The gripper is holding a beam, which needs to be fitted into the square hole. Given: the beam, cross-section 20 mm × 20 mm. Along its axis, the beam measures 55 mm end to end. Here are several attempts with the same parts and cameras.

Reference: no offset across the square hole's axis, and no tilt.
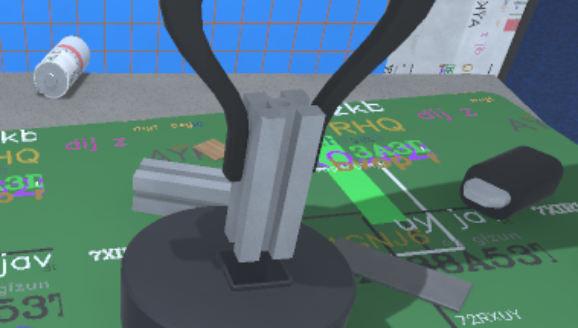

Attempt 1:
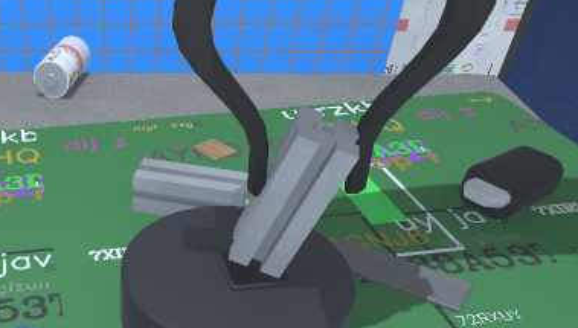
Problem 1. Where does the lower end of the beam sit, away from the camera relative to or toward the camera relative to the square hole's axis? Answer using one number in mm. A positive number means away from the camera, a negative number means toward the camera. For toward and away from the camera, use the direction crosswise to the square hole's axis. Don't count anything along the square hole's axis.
0
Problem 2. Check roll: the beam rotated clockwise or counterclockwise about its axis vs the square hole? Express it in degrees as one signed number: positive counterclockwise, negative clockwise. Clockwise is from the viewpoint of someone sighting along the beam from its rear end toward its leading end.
-22
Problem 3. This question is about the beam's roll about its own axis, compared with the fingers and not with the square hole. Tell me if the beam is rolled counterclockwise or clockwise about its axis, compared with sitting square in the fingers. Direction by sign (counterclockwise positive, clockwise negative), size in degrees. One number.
-10
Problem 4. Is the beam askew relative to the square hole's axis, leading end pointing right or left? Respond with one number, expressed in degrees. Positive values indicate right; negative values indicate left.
-16
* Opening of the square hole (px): x=253, y=265
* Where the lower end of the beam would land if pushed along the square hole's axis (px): x=253, y=265
